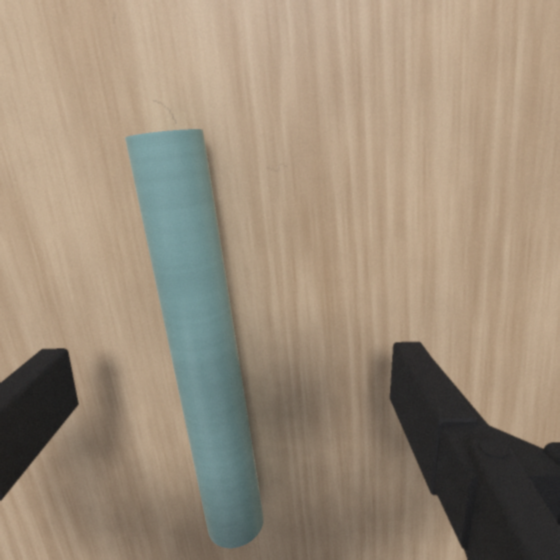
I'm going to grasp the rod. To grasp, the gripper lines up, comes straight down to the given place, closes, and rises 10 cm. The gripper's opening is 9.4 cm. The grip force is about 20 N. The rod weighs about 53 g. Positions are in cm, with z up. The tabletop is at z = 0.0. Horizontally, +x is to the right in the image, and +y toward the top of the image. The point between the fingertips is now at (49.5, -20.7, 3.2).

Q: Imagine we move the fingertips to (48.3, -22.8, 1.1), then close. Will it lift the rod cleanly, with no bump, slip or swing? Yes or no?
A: Yes

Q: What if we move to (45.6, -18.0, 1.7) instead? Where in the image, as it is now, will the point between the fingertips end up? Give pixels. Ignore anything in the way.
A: (108, 272)

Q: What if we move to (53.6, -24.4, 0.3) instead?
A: (349, 418)
